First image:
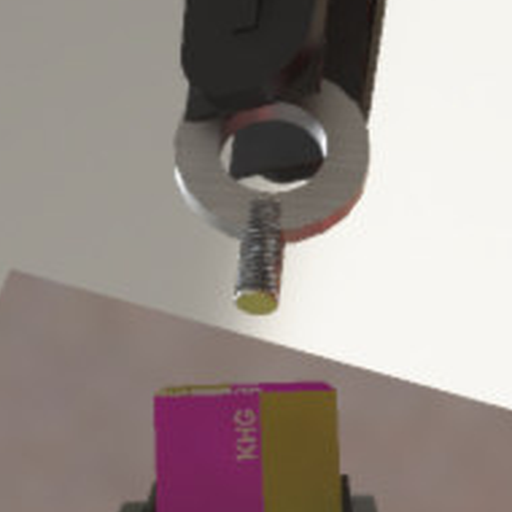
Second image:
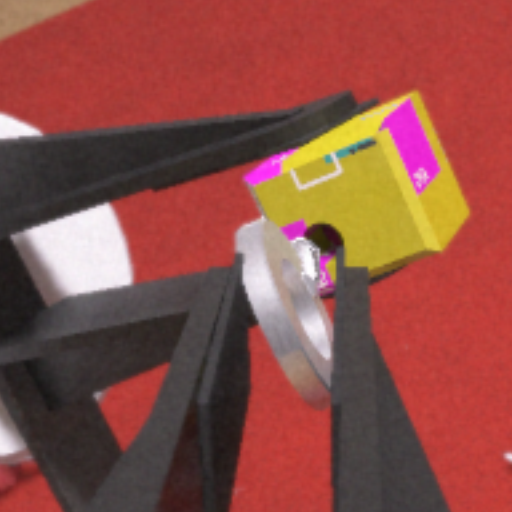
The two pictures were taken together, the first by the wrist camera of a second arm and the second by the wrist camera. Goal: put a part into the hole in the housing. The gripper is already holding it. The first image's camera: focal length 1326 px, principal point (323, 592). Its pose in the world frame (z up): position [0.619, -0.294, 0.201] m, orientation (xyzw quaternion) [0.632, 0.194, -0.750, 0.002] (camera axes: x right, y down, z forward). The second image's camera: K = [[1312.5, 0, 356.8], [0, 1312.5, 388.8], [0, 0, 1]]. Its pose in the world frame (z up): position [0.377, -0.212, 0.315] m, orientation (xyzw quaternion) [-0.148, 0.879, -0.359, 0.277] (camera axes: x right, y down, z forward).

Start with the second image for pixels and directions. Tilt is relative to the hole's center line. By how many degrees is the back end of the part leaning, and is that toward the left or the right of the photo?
16.2°, toward the right.

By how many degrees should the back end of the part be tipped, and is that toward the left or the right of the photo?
16.2°, toward the left.

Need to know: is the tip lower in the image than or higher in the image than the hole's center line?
Higher

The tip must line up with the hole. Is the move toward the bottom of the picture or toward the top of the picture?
Down
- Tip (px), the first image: (256, 304)
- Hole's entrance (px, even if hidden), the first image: (271, 395)
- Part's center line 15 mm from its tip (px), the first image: (269, 186)
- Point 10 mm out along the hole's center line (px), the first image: (268, 302)
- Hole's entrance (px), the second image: (323, 244)
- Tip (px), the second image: (300, 256)
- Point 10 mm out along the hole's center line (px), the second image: (298, 268)
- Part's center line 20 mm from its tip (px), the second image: (293, 316)
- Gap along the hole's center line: 10.2 mm
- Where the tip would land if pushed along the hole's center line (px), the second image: (325, 232)
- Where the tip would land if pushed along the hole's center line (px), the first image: (259, 398)
